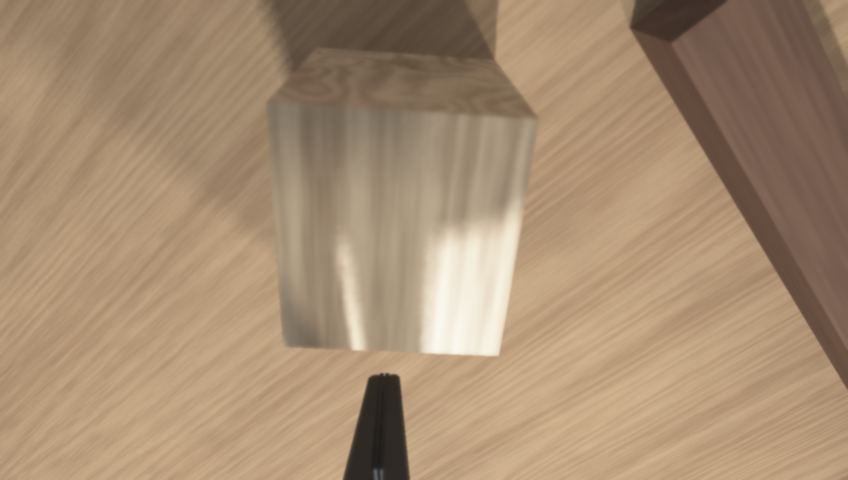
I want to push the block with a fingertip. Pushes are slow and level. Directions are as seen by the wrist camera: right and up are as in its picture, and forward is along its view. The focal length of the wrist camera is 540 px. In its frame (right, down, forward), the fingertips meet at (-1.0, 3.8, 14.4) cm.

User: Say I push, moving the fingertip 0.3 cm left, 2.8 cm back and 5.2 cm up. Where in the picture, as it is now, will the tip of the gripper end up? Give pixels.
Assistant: (362, 177)

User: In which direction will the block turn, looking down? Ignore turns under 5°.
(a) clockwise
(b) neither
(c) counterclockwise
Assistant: a
